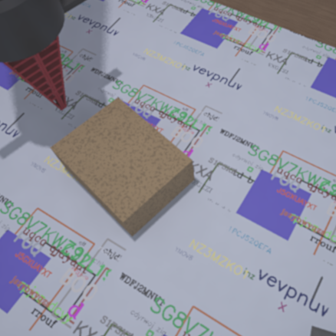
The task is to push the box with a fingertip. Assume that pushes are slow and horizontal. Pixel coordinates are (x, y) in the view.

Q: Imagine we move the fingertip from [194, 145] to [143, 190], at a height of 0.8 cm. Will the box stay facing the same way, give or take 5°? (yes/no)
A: no
